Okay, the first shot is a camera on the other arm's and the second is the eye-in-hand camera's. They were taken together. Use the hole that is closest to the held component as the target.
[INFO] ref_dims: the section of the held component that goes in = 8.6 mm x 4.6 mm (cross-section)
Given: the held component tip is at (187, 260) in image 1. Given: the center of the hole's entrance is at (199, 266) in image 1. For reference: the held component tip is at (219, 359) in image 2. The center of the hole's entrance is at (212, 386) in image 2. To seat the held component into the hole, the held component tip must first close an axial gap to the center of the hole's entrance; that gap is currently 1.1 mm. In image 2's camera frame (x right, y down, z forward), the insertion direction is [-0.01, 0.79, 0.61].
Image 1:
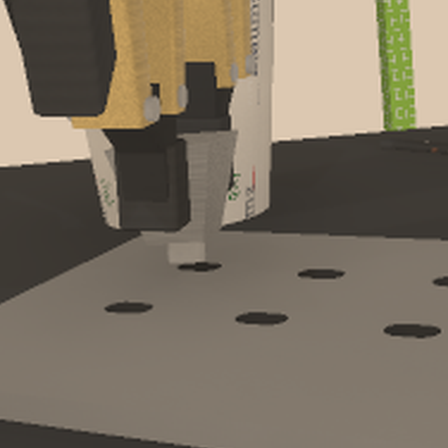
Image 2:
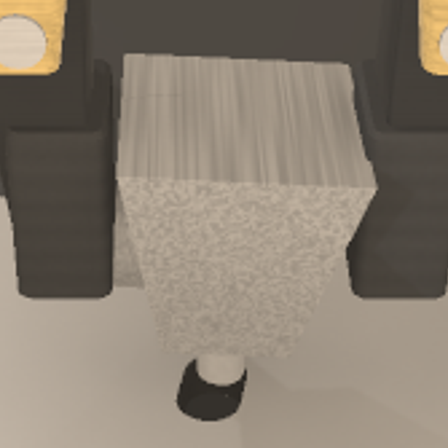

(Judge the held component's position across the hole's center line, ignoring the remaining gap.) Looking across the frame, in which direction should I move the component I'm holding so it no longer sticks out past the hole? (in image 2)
To the left.
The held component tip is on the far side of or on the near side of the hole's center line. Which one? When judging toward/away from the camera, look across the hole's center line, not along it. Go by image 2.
Far side
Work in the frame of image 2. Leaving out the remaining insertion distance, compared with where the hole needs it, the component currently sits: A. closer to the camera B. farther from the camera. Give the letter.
B
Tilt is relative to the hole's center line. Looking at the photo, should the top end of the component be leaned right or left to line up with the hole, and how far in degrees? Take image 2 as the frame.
Left, 2°
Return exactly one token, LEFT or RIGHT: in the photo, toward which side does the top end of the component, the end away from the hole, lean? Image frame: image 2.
RIGHT
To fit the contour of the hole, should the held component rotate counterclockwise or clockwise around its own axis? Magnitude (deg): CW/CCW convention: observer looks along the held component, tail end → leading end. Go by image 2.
Clockwise, 11°
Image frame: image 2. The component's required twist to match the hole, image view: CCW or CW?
CW
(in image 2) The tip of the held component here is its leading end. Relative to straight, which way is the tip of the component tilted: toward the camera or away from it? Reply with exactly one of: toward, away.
toward
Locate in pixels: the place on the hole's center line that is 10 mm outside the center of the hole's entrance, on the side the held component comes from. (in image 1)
(194, 222)
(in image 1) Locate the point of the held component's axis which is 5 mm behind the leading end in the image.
(184, 238)
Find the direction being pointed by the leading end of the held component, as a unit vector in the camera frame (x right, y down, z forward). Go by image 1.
[0.10, 0.99, 0.12]
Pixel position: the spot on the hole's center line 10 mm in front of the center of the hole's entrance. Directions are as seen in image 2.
(214, 305)
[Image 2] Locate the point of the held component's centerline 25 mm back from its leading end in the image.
(239, 135)
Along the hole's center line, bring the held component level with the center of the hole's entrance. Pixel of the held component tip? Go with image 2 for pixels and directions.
(219, 368)
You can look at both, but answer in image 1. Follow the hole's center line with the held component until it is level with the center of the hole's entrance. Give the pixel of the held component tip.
(187, 265)
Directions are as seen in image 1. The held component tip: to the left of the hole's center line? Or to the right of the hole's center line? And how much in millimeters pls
Left, 2 mm
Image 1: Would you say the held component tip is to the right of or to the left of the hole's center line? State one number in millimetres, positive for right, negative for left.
-2
